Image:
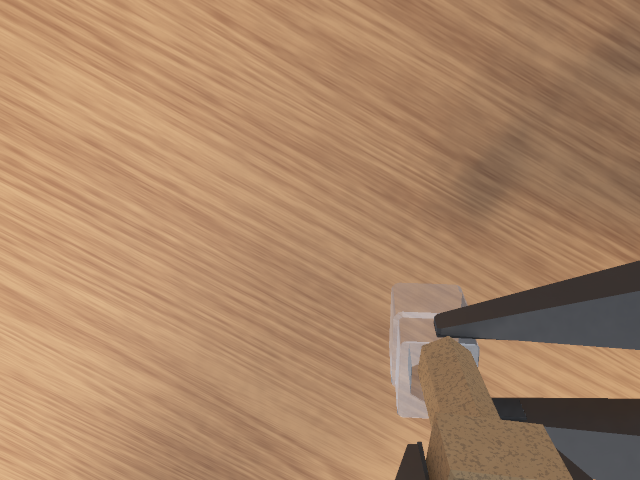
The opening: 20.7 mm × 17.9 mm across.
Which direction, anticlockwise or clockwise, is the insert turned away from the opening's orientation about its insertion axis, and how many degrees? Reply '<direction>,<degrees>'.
clockwise,6
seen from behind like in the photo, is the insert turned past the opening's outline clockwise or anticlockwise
clockwise
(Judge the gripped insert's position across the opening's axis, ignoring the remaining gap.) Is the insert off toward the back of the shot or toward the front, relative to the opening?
Toward the front
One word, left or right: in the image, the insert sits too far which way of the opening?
right
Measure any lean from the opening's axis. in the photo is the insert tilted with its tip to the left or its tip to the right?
left
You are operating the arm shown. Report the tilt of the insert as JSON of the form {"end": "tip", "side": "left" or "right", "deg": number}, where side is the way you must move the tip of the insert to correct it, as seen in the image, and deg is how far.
{"end": "tip", "side": "right", "deg": 3}
